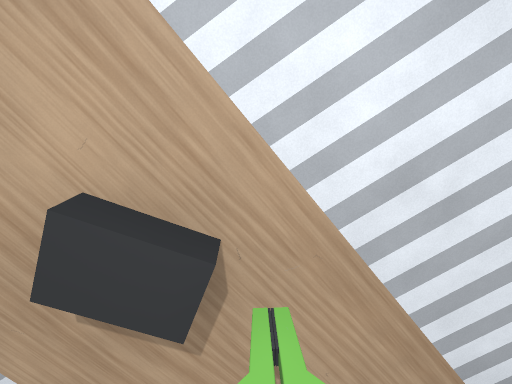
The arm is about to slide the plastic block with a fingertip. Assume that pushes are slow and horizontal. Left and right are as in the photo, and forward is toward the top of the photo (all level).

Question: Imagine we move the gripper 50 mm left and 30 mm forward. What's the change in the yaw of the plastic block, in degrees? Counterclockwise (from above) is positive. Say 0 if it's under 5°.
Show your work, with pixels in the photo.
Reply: The push goes from [270, 315] to [160, 263].
In the photo, it goes mostly left.
The center of mass is at [132, 268]. Projected to the push's height, it's at [129, 272].
The push's line passes above the center of mass.
Pushing left, above the center of mass, turns it counterclockwise.
Answer: 17

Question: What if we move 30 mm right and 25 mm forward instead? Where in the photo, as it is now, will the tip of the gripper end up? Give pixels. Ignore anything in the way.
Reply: [335, 270]

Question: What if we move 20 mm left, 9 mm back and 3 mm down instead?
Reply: [231, 326]

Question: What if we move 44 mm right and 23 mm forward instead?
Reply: [365, 273]

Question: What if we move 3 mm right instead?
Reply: [275, 315]
